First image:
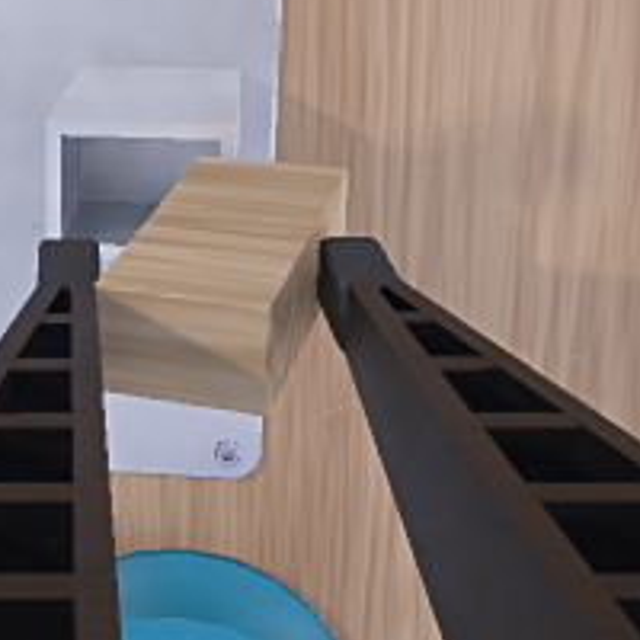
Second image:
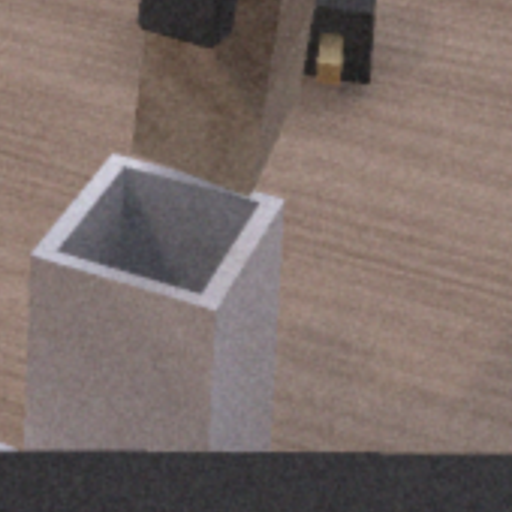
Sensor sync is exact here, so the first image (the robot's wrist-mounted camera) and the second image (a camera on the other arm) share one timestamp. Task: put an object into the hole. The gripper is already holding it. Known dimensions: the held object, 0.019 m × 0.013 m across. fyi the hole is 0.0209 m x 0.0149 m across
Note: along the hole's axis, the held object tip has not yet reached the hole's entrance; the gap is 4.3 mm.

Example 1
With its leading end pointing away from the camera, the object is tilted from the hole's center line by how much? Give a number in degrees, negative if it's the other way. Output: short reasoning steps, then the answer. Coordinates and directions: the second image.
If it were straight, the object would be seen about 64° from end-on
It's seen about 49° from end-on
Its rear end leans 64 - 49 = 15° nearer to the camera, so its leading end points further from the camera
Final answer: 15
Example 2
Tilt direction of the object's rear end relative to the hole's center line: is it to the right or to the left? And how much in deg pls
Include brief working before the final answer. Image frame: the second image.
Leading end at [216, 122]
10 mm back along its center line: [226, 52]
If it were straight, that would be at [220, 38]
The difference has a component of 6.5 px to the right
At about 9.6 px/mm, that's 6.5 / 9.6 = 0.7 mm
Its rear end leans asin(0.7 / 10) = 4° that way, so its leading end points to the left
Final answer: 4° right
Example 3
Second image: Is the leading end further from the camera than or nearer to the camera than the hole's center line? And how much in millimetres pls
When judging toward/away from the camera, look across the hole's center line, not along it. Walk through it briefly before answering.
The second image: leading end at [216, 122], hole at [160, 226]
The first image: leading end at [271, 209], hole at [139, 192]
Let g be the gap along the axis, d the offset away from the second image's camera, and s the offset to the right in the second image
s ≈ 5.3 mm
In the second image it looks 11.6 mm out along the axis: 0.88 g + 0.48 d - 0.01 s = 11.6
In the first image it looks 16.9 mm across the axis (right is positive): 0.85 d + 0.52 s = 16.9
Solving: g = 4.2 mm, d = 16.6 mm
Final answer: 16.6 mm further
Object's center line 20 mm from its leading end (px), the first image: [231, 271]
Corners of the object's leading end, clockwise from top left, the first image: [200, 154], [348, 168], [343, 263], [200, 247]
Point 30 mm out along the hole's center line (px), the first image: [119, 256]
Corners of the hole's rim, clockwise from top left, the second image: [124, 165], [260, 202], [201, 294], [55, 251]
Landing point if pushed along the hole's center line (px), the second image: [214, 158]
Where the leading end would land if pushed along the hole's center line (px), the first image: [271, 200]
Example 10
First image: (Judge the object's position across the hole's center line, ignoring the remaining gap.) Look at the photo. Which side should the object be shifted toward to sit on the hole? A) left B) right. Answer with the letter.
A
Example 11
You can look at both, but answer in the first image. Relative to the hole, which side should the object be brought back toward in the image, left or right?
Left
